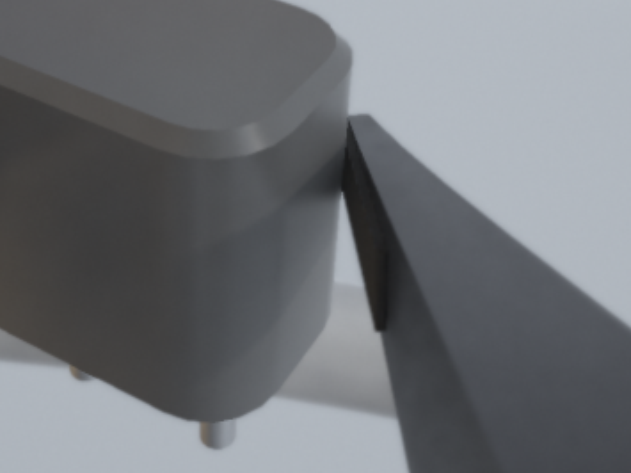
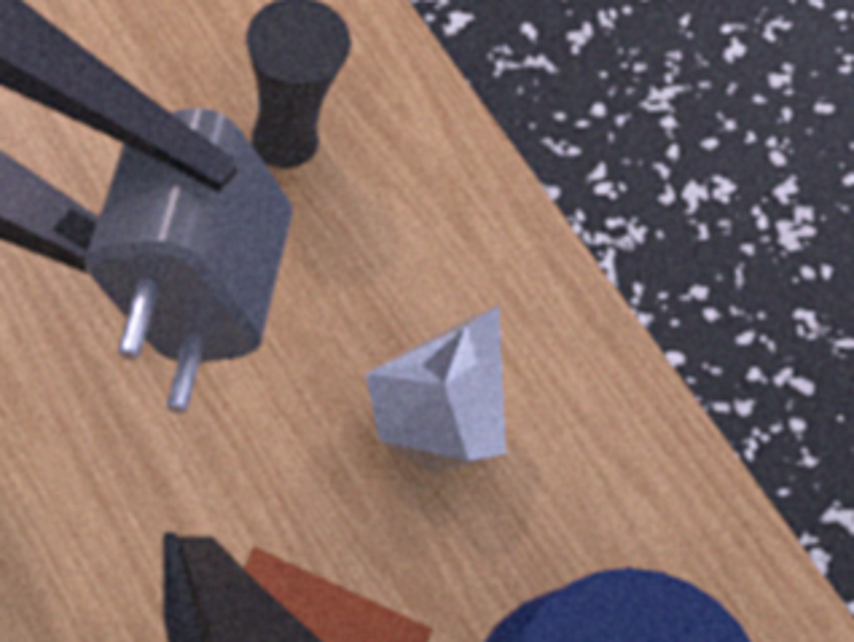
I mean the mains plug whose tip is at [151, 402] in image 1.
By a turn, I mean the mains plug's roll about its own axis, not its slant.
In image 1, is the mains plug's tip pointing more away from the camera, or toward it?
away
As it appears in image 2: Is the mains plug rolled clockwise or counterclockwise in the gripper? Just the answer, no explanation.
counterclockwise
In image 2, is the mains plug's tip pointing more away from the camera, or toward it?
toward
